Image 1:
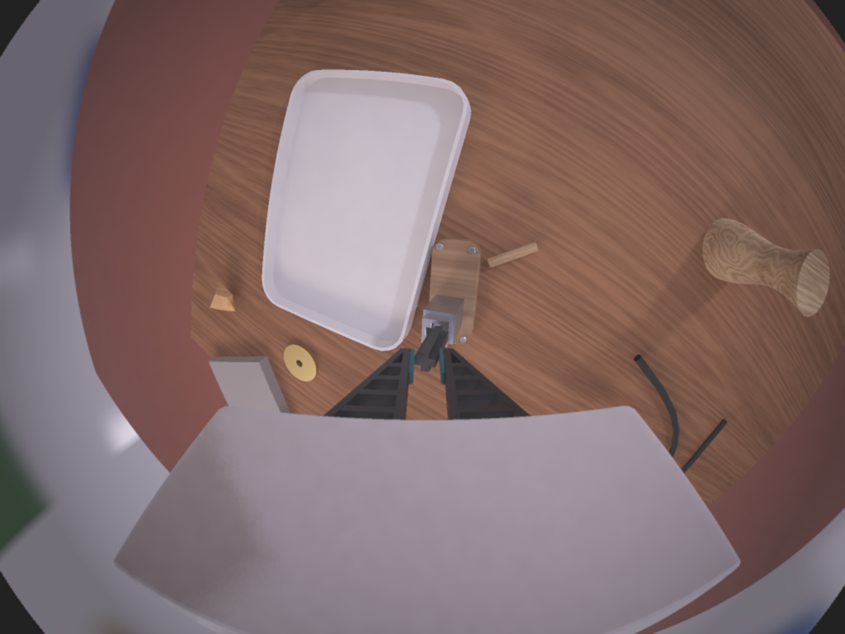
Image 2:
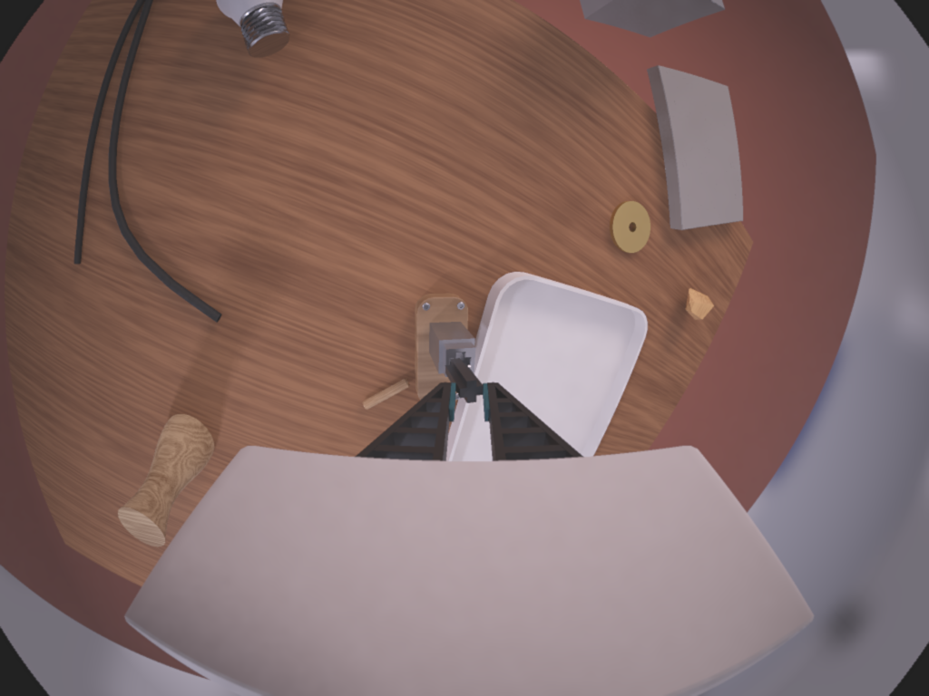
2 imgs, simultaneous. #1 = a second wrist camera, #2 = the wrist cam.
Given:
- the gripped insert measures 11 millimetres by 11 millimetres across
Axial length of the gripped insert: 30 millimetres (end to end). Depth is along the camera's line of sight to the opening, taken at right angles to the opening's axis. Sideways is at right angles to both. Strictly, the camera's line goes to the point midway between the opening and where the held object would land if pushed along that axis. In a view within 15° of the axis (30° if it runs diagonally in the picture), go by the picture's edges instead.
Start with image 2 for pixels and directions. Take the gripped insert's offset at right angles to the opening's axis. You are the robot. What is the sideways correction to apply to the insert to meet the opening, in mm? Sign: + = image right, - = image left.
+4 mm
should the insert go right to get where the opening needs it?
yes
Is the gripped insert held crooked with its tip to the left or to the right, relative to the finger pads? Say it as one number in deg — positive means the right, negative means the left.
-16
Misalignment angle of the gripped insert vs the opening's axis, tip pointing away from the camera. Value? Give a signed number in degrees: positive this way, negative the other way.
3
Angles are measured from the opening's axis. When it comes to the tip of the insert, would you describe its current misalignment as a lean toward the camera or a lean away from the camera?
Away
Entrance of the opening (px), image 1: (434, 332)
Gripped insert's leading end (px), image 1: (439, 334)
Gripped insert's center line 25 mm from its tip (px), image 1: (427, 357)
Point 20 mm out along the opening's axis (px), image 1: (425, 347)
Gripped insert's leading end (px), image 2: (455, 368)
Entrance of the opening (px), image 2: (460, 362)
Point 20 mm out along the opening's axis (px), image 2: (470, 379)
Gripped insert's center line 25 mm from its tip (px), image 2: (468, 387)
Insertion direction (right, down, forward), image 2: [-0.27, -0.36, 0.89]
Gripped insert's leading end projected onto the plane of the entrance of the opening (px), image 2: (453, 365)
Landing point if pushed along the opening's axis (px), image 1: (440, 331)
